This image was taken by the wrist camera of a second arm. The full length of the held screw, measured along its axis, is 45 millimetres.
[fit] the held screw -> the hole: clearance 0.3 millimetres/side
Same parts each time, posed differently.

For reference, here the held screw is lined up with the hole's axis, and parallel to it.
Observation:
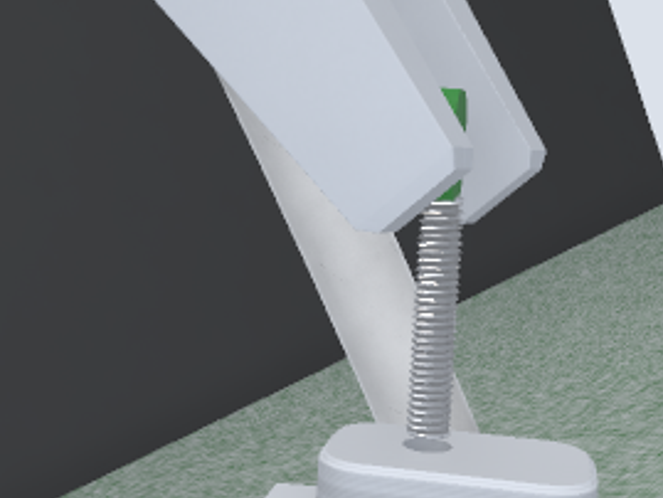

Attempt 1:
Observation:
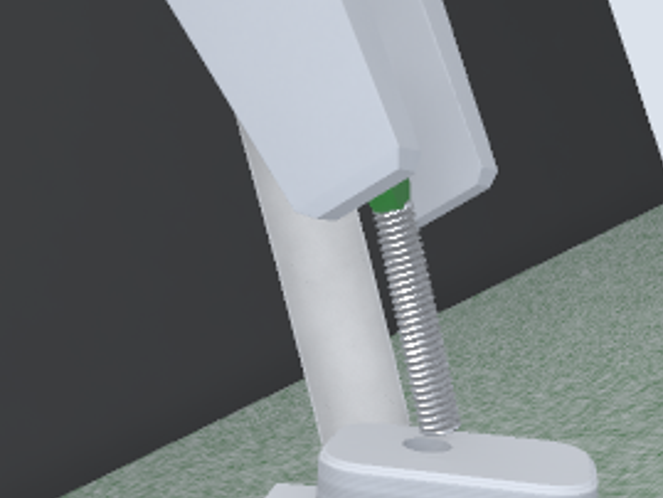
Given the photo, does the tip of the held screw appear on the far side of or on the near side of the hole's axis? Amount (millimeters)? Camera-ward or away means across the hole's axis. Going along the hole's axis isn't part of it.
5 mm to the far side
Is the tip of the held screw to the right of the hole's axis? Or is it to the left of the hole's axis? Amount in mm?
2 mm right
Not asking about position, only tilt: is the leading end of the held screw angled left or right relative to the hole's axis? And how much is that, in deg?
15° right
